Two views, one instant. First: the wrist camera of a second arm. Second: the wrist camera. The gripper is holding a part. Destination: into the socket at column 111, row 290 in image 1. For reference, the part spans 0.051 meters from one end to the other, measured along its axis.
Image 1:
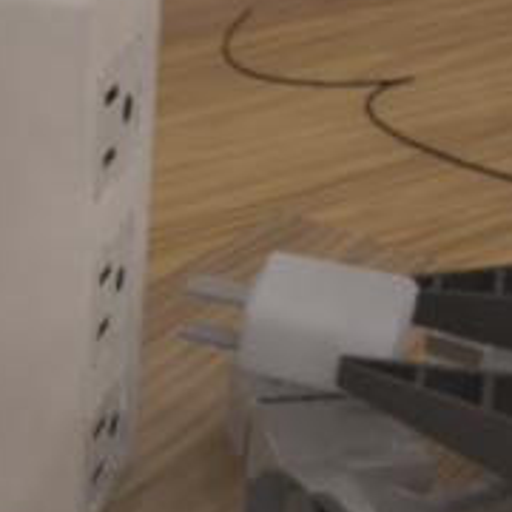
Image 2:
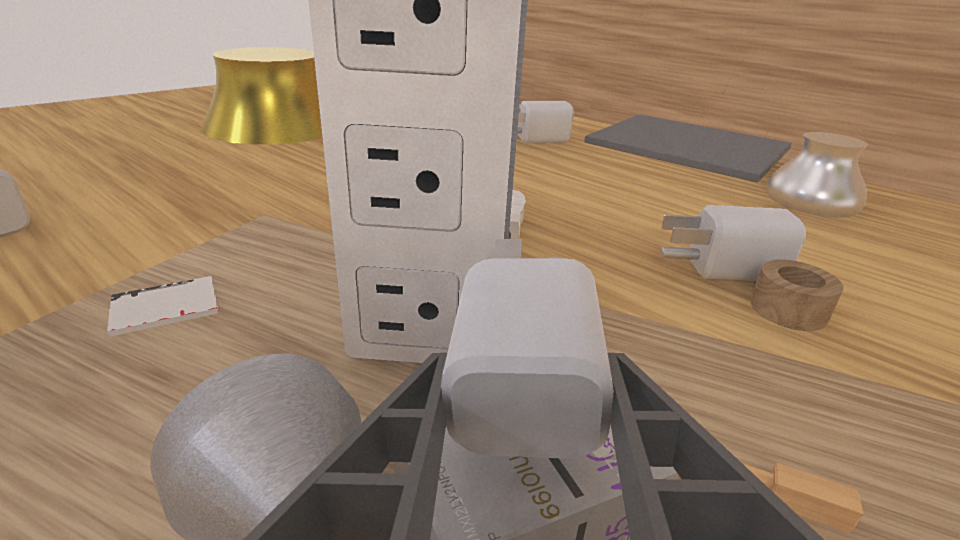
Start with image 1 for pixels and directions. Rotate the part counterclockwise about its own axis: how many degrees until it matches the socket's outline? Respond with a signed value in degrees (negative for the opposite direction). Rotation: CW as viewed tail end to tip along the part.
-6
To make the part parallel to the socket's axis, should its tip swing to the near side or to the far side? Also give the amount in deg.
1° to the near side
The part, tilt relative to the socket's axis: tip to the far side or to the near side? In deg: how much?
1° to the far side
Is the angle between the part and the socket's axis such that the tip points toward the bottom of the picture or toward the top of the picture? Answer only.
up
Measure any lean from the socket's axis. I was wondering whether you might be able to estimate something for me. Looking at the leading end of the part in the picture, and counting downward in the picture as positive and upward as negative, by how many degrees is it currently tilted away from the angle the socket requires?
-2°
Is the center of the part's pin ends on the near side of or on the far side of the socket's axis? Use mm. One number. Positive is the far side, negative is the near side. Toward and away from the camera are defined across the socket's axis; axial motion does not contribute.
+36.5
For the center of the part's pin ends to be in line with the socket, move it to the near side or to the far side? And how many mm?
36.5 mm to the near side
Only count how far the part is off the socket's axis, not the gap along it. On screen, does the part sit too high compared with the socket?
Yes
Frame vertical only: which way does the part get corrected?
Toward the bottom
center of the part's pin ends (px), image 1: (190, 295)
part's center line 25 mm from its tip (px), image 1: (292, 317)
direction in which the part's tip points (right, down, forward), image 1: [-0.92, -0.21, 0.34]
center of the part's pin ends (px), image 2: (530, 264)
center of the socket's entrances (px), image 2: (404, 180)
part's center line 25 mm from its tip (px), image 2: (528, 324)
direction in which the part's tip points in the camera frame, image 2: [0.10, -0.51, 0.86]
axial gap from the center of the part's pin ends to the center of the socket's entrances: 9.9 mm
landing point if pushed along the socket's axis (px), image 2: (529, 246)
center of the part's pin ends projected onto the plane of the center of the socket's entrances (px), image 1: (151, 288)
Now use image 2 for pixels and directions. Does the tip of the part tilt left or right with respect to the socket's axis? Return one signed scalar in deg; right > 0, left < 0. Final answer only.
+1
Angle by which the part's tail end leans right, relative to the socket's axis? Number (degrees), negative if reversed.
-1
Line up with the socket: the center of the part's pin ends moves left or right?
left
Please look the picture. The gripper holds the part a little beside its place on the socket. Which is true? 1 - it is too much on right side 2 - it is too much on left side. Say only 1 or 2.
1
